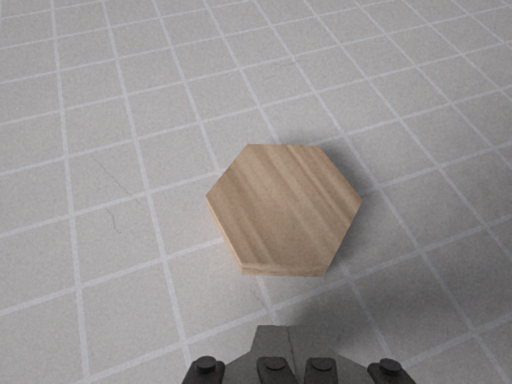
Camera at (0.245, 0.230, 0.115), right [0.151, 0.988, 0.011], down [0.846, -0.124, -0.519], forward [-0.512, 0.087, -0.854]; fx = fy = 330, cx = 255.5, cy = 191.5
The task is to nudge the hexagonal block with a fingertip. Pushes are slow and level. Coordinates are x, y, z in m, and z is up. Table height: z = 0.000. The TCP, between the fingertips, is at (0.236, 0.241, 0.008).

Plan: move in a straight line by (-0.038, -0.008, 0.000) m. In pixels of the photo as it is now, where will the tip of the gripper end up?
(243, 236)

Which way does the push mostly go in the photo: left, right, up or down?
up

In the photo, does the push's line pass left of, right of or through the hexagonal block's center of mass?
Left of it

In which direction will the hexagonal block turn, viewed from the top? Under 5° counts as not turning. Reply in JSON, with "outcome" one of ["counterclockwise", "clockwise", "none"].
{"outcome": "clockwise"}
